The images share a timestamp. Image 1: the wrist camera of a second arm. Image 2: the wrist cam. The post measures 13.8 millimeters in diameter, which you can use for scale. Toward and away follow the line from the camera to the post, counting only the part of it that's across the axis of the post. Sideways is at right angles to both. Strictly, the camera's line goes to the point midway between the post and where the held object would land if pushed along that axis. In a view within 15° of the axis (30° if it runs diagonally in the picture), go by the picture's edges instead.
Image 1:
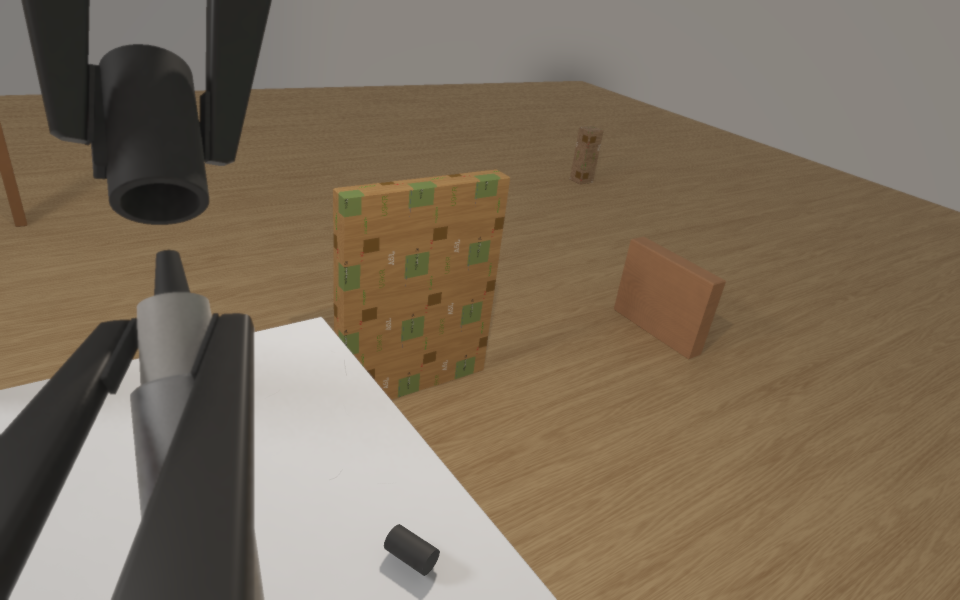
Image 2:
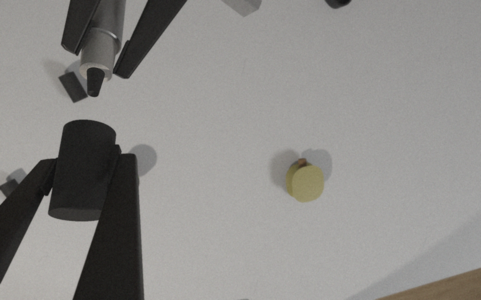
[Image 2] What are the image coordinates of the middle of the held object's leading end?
(90, 131)
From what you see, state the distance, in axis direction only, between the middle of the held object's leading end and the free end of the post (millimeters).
14.3
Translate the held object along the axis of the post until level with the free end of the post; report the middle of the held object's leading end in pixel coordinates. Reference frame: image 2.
(94, 101)
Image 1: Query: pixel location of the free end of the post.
(167, 254)
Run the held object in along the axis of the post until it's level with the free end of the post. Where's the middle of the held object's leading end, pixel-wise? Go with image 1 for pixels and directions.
(168, 265)
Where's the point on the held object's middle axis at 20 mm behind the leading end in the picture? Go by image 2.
(83, 179)
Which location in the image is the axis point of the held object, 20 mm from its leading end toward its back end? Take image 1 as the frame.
(152, 123)
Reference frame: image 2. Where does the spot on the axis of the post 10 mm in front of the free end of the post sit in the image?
(89, 115)
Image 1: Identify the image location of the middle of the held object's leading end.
(161, 203)
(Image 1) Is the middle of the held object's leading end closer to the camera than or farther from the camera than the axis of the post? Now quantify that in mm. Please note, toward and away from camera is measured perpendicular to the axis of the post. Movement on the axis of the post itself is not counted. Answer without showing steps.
5.2 mm farther
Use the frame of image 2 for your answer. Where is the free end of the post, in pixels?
(92, 93)
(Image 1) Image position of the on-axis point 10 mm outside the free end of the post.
(162, 208)
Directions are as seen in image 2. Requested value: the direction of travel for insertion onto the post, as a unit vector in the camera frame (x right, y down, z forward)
[-0.09, -0.89, 0.45]
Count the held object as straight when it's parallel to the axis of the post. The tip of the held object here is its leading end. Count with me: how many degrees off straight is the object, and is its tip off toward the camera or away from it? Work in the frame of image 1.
2 degrees, toward the camera.
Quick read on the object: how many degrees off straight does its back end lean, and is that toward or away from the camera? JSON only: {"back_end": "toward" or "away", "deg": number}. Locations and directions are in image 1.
{"back_end": "away", "deg": 2}
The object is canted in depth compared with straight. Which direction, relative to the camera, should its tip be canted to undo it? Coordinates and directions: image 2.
Away from the camera
